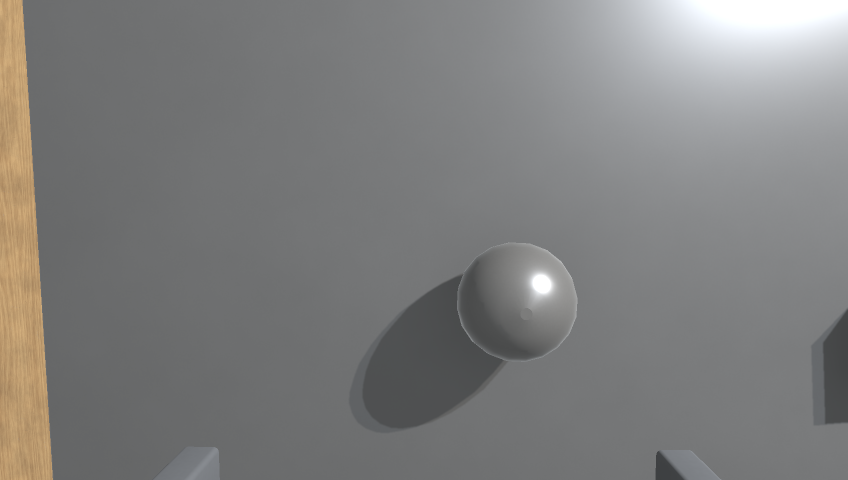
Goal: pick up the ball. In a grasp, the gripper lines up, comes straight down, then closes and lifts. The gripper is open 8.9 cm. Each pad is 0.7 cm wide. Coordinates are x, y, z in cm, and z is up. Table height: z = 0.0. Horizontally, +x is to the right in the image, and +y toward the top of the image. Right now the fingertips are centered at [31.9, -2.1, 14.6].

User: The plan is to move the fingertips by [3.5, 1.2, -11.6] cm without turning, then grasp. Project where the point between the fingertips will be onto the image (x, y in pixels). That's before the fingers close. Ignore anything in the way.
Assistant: [516, 302]

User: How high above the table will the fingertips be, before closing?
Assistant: 2.9 cm

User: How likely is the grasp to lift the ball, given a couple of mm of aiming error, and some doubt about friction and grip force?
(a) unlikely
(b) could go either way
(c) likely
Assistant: c

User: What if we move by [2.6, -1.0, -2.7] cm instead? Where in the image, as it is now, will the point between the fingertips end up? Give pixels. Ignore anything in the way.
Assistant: [535, 455]
